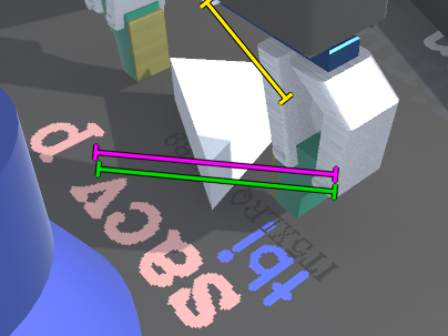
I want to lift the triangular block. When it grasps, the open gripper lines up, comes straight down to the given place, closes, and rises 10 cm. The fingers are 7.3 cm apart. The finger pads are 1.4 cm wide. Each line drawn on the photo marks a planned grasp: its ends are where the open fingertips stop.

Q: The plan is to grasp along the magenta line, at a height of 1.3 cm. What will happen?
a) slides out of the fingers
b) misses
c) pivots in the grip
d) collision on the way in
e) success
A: e
